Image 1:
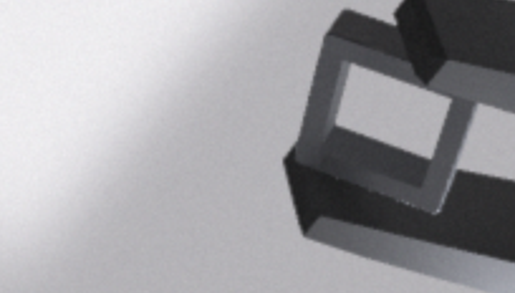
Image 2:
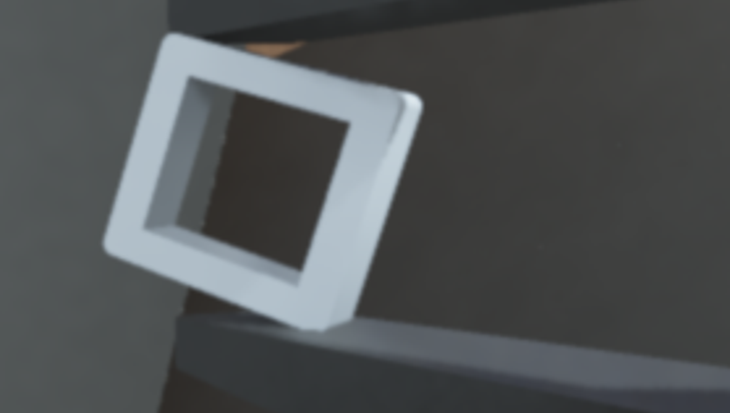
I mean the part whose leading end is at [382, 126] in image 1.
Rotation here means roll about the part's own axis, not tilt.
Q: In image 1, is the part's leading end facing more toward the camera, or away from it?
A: toward

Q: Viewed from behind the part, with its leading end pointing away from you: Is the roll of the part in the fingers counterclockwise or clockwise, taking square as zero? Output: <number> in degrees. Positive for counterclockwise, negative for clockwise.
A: -19
